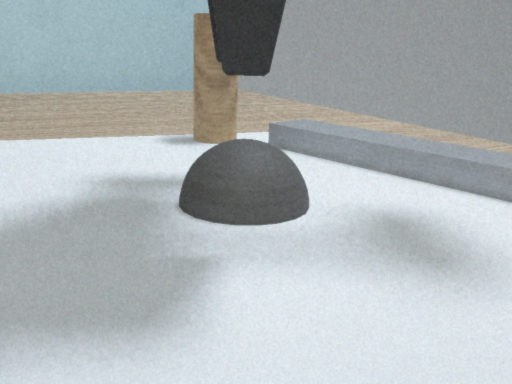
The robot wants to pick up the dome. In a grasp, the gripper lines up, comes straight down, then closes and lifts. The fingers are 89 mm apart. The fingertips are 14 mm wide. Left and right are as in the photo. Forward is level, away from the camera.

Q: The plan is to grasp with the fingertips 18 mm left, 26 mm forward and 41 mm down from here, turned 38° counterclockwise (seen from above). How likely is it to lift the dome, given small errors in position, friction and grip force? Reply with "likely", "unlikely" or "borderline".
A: unlikely
